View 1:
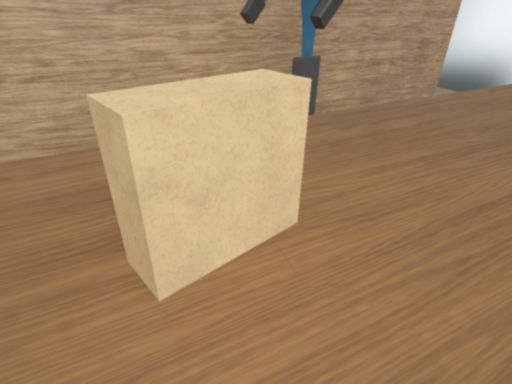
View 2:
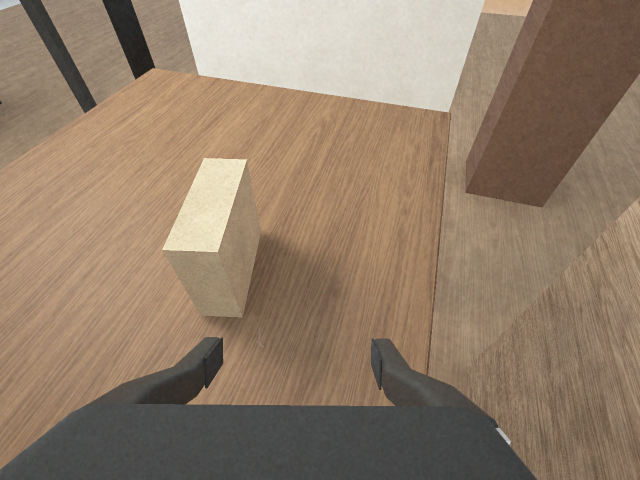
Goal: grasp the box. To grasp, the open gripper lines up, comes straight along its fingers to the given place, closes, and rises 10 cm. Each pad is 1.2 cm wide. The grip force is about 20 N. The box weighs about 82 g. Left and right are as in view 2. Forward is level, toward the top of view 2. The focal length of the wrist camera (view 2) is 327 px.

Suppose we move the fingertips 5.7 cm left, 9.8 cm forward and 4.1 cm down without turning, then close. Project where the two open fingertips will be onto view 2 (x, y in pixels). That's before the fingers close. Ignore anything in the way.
[183, 242] and [273, 243]

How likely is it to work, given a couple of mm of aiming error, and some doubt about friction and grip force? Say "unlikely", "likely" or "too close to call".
too close to call

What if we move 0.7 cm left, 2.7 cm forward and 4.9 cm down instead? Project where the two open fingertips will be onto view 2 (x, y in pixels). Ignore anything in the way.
[238, 338] and [346, 339]

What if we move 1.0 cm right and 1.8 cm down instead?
[251, 364] and [386, 365]

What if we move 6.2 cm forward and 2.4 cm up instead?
[235, 215] and [364, 216]

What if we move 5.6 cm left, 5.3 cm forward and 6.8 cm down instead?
[180, 314] and [273, 315]
